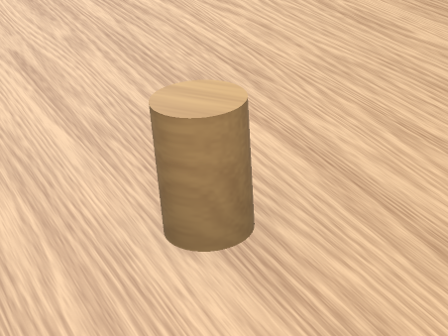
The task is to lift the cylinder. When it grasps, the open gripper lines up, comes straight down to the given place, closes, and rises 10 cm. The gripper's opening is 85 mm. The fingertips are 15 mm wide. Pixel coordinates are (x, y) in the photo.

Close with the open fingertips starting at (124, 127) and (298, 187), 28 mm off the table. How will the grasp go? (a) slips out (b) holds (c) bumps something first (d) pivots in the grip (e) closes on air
b
